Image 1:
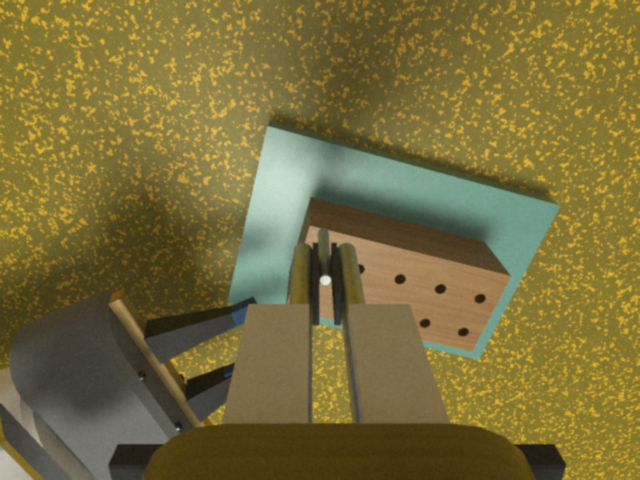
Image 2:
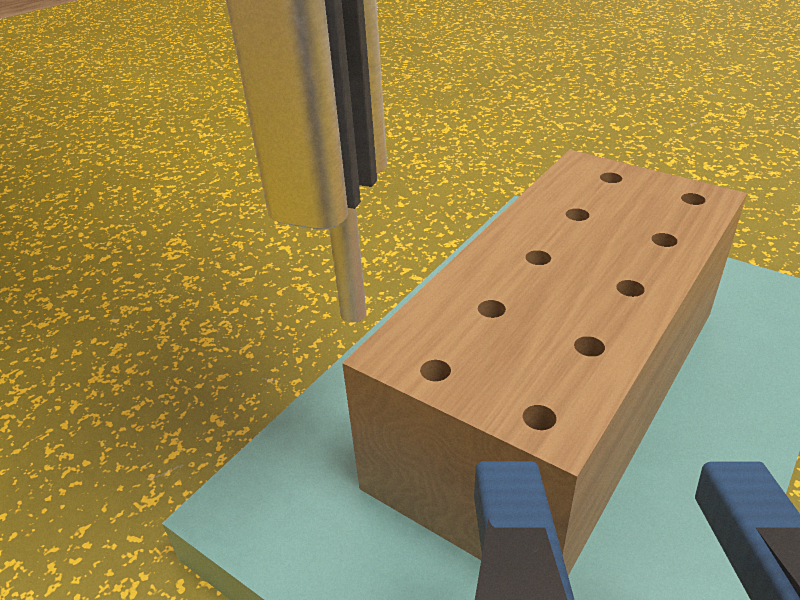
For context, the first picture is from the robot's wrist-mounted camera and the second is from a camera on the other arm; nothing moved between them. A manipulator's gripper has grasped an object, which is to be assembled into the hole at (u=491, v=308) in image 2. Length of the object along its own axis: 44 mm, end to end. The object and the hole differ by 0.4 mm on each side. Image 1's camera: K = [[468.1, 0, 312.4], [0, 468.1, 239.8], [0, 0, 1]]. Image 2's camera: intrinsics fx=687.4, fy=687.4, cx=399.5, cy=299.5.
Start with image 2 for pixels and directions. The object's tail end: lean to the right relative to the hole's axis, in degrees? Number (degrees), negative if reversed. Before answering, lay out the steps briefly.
Leading end at [353, 315]
10 mm back along its center line: [348, 274]
If it were straight, that would be at [349, 274]
The difference has a component of 0.1 px to the left
At about 5.45 px/mm, that's 0.1 / 5.45 = 0.0 mm
Its tail end leans asin(0.0 / 10) = 0° that way
=> 0

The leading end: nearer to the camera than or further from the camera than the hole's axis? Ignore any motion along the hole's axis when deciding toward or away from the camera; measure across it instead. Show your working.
Image 2: leading end at [353, 315], hole at [491, 308]
Image 1: leading end at [323, 232], hole at [359, 269]
Let g be the gap along the axis, d the offset away from image 2's camera, and s the offset to the right in image 2
s ≈ -27.5 mm
In image 2 it looks -2.7 mm out along the axis: 0.77 g + 0.63 d + 0.08 s = -2.7
In image 1 it looks -13.1 mm across the axis (right is positive): 0.99 d + 0.14 s = -13.1
Solving: g = 7.0 mm, d = -9.3 mm
=> Nearer

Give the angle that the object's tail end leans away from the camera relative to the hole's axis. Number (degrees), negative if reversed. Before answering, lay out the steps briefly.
If it were straight, the object would be seen about 50° from end-on
It's seen about 50° from end-on
Its tail end leans 50 - 50 = 0°
=> 0

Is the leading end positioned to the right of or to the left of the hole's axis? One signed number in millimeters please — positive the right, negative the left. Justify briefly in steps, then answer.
Leading end at [353, 315], hole at [491, 308]
Gap along the axis ≈ 7.0 mm
Pushed straight in, it lands at [356, 342]
Its miss has a component of 135.6 px to the left
Scale that way ≈ 4.93 px/mm
Offset = 135.6 / 4.93 = 27.5 mm
=> -27.5
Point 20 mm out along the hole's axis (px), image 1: [362, 290]
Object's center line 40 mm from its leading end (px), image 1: [325, 275]
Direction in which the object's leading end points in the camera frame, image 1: [0.00, -0.42, 0.91]
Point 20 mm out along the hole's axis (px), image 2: [495, 227]
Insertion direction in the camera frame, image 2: [0.05, 0.78, 0.63]
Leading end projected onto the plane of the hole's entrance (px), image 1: [322, 226]

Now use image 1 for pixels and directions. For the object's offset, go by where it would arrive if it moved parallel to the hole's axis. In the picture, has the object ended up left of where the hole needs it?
Yes

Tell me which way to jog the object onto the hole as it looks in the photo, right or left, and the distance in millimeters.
Right, 14.8 millimeters

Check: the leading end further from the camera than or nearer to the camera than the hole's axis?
Nearer

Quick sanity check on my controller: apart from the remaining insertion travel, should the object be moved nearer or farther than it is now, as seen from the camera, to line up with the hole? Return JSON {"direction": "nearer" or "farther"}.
{"direction": "farther"}
